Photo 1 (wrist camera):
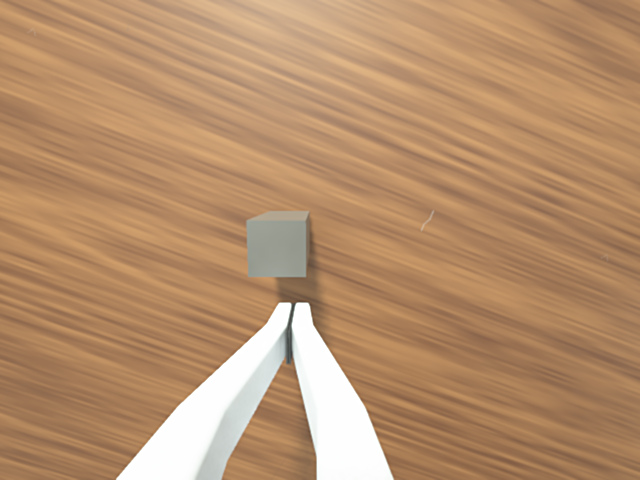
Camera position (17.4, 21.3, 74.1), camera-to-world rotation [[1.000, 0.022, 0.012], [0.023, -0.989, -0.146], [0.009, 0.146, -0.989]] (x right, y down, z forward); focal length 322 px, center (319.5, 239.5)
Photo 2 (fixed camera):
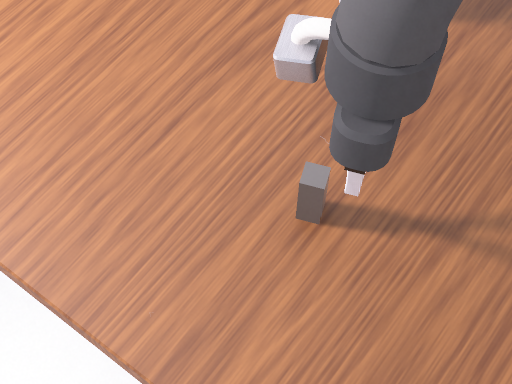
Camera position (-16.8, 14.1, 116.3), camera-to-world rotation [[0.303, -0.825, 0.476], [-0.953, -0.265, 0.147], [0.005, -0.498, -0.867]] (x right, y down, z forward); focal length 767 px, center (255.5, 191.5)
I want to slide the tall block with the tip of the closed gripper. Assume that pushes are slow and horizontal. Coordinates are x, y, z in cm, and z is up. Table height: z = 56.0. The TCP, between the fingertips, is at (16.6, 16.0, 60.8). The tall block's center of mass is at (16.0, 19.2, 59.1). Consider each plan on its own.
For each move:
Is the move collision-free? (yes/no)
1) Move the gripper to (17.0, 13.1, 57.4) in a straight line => yes
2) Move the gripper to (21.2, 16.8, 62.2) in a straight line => yes
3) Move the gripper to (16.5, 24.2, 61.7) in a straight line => no
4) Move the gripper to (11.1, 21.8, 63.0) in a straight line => no
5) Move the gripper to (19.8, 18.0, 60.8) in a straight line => yes
